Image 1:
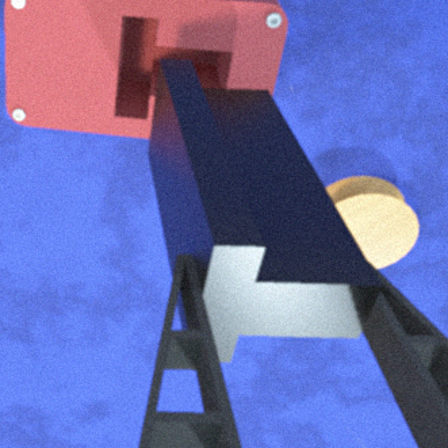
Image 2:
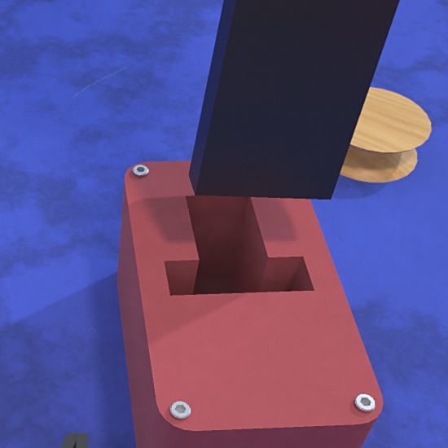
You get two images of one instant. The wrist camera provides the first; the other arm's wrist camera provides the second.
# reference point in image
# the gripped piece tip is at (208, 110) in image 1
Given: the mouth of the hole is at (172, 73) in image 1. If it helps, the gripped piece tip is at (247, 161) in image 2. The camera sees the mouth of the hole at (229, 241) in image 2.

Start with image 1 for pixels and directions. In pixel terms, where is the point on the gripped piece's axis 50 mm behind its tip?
(243, 201)

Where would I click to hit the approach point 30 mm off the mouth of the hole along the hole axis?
(172, 107)

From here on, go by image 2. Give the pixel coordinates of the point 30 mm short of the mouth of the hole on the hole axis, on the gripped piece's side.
(246, 163)

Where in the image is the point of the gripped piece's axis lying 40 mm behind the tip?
(281, 26)

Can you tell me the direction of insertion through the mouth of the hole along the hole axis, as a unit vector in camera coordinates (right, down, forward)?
[0.00, 0.65, 0.76]

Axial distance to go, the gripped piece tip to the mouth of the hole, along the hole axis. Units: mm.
20.0 mm

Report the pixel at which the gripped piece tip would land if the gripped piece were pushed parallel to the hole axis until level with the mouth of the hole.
(236, 211)

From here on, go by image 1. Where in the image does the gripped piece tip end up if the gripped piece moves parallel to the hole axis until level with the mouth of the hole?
(205, 87)

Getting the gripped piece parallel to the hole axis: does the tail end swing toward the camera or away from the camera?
Toward

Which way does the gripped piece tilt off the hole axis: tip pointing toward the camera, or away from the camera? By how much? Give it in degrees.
Toward, 6°

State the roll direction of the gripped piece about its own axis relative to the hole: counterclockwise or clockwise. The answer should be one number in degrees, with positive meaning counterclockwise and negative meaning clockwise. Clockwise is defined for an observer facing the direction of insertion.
0

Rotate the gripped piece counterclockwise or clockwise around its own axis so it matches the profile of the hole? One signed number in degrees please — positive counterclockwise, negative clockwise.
0

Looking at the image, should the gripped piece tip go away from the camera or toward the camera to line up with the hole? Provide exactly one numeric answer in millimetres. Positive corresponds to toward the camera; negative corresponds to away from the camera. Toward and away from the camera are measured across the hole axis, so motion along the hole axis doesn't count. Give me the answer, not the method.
6.9

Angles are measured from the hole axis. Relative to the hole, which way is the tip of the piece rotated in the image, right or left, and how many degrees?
Left, 8 degrees

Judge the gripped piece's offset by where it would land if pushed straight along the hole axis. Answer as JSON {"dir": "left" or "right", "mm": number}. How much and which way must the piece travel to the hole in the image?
{"dir": "left", "mm": 11.6}

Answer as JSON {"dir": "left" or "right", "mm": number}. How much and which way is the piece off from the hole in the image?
{"dir": "right", "mm": 11.6}
